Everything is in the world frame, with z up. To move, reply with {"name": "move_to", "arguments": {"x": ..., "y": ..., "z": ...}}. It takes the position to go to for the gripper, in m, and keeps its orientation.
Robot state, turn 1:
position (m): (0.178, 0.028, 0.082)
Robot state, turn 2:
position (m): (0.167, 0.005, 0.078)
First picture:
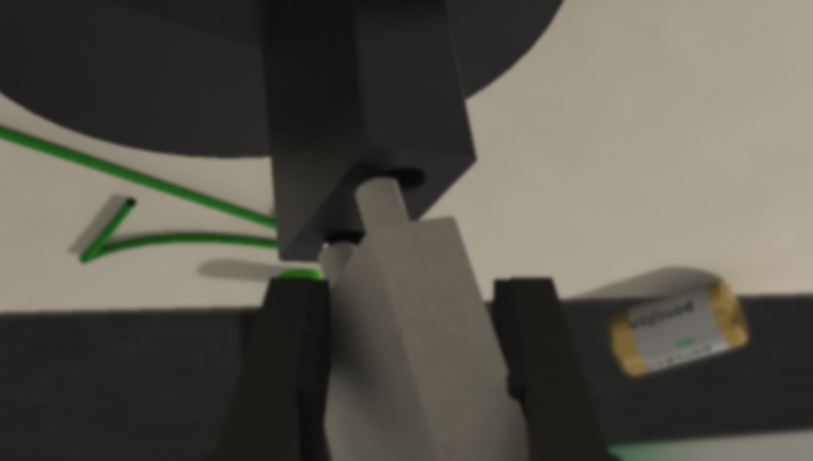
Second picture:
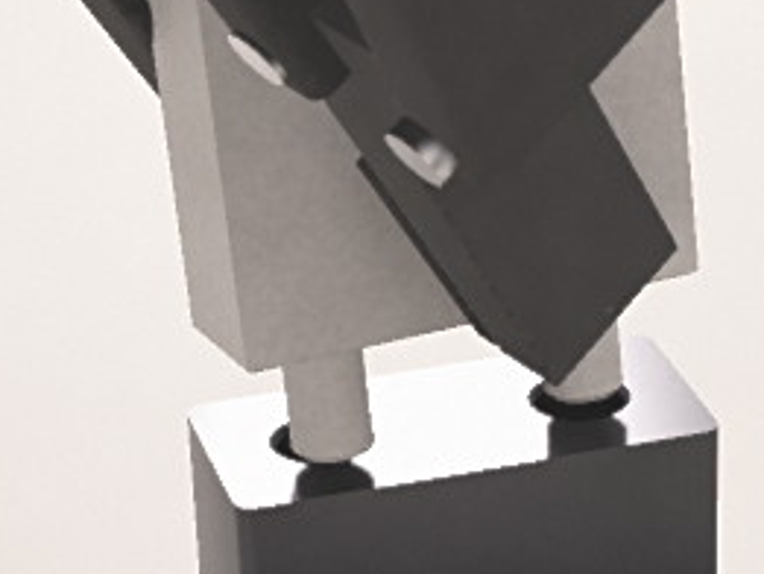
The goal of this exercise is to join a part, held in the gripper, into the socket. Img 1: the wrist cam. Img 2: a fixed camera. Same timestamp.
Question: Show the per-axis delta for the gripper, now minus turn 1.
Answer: (-0.011, -0.023, -0.004)
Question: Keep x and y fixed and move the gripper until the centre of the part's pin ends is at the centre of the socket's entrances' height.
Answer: {"name": "move_to", "arguments": {"x": 0.167, "y": 0.005, "z": 0.077}}
